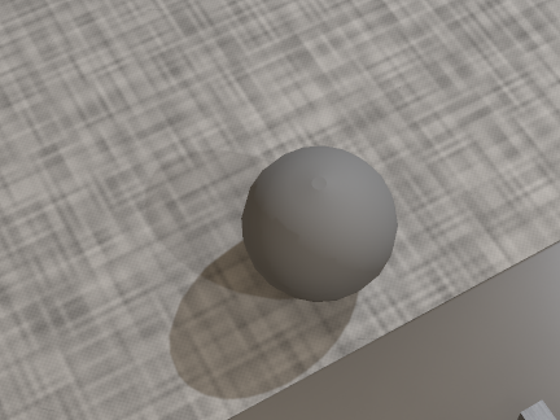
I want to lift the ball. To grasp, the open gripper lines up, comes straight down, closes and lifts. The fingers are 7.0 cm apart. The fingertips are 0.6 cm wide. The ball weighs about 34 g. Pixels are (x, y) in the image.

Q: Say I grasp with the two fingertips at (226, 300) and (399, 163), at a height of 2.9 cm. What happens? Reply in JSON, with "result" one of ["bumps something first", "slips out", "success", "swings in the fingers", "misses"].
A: {"result": "success"}
